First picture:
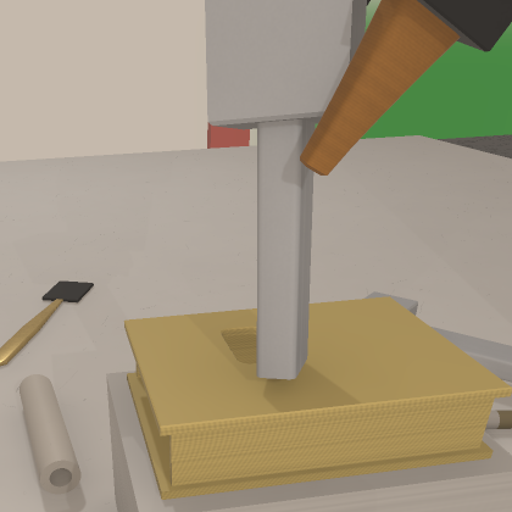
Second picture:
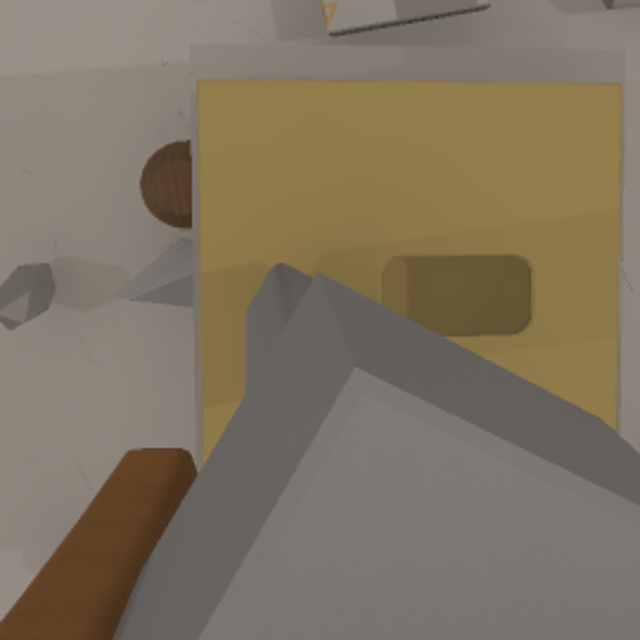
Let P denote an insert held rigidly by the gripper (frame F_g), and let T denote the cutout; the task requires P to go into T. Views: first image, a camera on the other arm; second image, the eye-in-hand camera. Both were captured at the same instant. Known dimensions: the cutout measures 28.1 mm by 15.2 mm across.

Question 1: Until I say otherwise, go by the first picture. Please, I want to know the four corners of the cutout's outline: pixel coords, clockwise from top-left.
[219, 329], [259, 325], [285, 359], [241, 364]

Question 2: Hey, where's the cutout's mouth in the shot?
[250, 343]

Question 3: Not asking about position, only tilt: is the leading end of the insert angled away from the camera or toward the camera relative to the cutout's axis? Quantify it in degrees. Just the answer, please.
Toward, 10°

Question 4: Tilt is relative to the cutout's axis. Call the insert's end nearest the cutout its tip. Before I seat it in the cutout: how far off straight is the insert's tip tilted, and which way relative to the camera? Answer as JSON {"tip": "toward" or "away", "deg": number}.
{"tip": "toward", "deg": 10}

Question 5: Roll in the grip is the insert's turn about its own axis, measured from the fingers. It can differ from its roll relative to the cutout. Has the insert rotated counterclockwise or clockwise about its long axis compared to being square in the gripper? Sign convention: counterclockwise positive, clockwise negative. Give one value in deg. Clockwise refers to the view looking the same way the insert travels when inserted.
-31

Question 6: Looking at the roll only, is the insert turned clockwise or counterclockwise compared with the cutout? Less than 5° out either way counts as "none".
Clockwise

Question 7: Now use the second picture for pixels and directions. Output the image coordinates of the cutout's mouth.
[457, 297]

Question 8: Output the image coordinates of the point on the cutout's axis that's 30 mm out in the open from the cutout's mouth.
[468, 347]

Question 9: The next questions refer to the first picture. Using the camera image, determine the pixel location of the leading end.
[283, 366]

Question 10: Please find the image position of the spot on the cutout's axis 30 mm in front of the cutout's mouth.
[256, 258]

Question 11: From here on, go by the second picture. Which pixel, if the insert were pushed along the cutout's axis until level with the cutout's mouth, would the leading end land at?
[322, 314]

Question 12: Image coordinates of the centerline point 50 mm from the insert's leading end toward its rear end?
[356, 428]

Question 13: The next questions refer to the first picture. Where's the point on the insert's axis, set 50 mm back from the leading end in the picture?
[286, 196]

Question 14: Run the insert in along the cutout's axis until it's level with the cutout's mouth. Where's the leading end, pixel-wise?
[282, 375]

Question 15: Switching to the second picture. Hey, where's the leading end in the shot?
[320, 319]

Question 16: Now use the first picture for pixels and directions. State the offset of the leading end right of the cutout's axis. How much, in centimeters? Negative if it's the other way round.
1.09

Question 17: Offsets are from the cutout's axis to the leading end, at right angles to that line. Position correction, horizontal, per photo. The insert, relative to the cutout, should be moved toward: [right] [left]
Left

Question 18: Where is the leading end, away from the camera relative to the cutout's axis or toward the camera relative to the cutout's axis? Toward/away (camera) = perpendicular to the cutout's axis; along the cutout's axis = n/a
Toward

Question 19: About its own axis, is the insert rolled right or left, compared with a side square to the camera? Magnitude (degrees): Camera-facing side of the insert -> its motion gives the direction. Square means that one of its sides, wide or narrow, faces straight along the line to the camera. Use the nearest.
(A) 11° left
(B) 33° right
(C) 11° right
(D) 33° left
A

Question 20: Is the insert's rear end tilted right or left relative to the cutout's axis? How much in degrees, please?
Left, 4°
